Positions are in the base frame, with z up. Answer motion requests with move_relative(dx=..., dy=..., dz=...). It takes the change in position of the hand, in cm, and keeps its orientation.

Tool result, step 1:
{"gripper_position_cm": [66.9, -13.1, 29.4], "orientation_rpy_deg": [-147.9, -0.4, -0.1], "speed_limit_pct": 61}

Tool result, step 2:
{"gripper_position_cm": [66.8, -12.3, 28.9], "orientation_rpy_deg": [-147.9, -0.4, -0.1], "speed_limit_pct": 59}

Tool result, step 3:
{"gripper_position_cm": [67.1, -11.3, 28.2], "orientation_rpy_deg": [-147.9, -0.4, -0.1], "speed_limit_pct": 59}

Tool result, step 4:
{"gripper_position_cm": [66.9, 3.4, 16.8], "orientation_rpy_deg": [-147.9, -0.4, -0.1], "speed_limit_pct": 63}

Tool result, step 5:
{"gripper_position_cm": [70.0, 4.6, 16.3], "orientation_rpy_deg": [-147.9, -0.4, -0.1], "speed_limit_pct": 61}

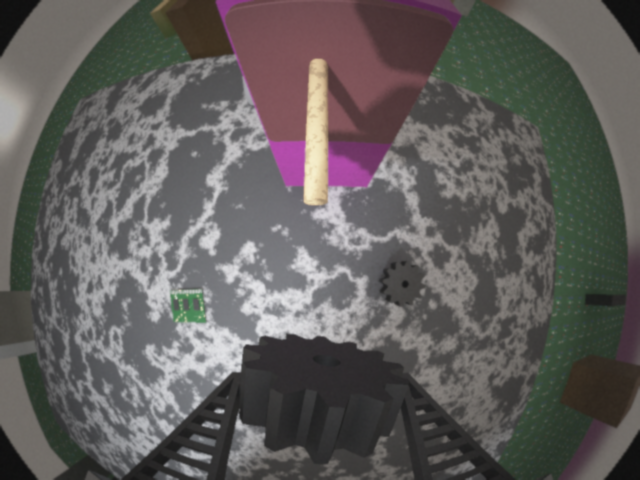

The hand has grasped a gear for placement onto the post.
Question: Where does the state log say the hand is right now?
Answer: [70.0, 4.6, 16.3]
